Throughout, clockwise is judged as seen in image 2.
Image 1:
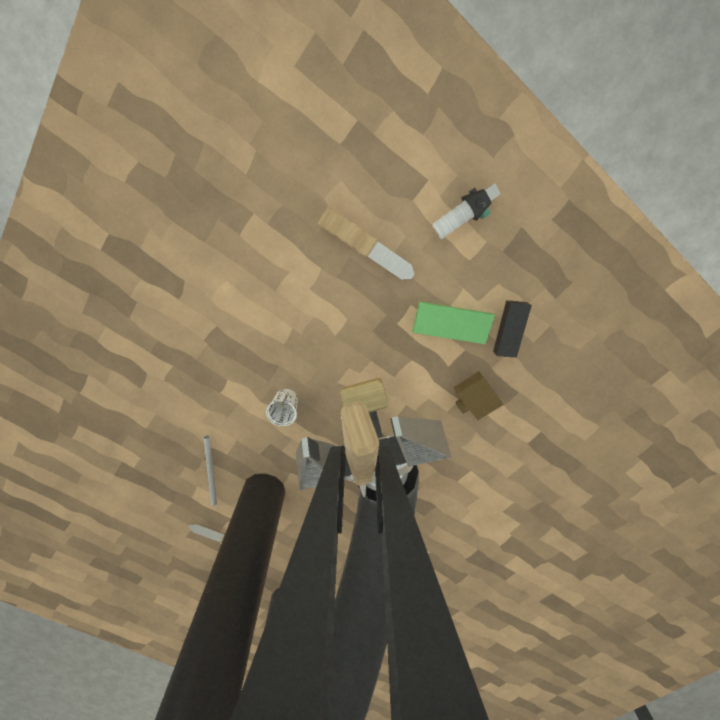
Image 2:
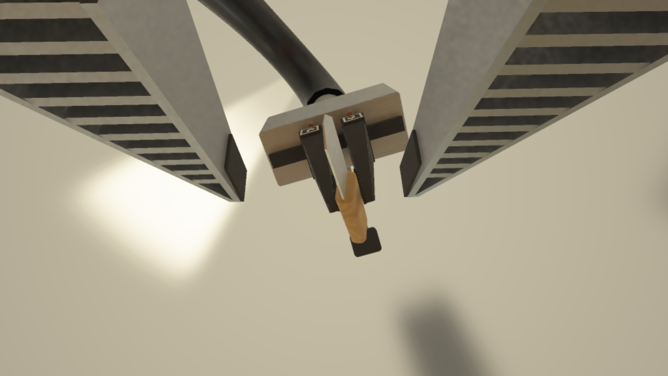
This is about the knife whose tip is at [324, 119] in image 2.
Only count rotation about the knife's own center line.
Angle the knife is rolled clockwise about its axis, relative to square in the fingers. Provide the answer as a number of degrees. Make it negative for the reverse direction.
18.4
